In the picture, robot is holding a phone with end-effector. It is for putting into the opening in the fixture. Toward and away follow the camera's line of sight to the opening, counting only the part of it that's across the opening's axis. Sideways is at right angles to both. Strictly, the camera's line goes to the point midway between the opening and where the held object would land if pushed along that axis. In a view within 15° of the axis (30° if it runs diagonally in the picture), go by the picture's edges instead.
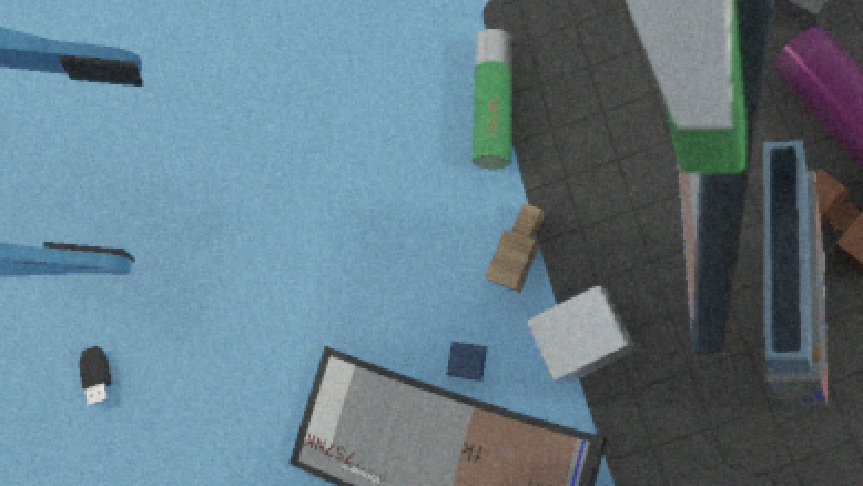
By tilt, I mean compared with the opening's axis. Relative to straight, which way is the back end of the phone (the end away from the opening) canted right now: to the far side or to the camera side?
Far side
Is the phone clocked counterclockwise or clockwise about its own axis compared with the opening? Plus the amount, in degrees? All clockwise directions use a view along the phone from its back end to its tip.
counterclockwise, 6°
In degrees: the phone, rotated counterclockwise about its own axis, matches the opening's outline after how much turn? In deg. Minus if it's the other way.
-6
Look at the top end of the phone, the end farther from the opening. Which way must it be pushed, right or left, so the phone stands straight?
Left
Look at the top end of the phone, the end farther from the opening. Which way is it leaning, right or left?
Right
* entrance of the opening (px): (784, 246)
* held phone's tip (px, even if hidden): (697, 242)
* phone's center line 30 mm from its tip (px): (700, 187)
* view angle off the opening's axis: 16°
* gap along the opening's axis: 27.1 mm
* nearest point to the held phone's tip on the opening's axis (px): (777, 218)
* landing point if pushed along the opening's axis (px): (713, 268)
